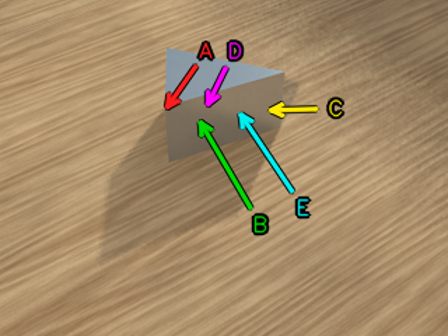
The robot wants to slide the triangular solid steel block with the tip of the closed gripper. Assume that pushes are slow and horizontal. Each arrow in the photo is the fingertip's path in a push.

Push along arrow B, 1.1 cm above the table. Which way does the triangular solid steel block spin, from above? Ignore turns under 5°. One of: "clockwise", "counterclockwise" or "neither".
clockwise
